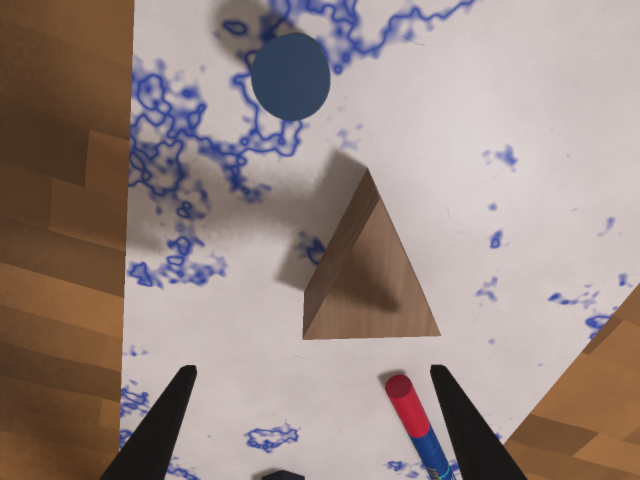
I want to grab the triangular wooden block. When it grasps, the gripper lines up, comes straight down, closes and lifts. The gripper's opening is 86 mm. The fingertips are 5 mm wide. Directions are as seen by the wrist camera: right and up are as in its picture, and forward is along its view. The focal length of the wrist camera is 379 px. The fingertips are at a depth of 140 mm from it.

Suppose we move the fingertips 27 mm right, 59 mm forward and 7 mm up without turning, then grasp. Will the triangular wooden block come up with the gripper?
No

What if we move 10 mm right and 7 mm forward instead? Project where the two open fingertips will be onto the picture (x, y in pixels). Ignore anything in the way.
(227, 362) and (449, 362)

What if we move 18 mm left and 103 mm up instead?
(148, 87) and (382, 89)
